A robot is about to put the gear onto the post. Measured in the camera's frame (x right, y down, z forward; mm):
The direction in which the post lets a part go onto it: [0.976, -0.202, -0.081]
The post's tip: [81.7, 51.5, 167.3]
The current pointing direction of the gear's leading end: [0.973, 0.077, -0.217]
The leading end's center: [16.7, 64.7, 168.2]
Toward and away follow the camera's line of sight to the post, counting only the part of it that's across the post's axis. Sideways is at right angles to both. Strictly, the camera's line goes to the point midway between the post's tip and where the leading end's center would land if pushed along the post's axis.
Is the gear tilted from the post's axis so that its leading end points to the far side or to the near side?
Near side
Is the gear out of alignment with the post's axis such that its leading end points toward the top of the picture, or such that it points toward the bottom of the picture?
Down
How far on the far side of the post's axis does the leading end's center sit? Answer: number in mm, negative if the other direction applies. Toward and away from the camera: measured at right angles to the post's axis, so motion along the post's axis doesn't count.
-4
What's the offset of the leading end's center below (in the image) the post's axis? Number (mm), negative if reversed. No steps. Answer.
1
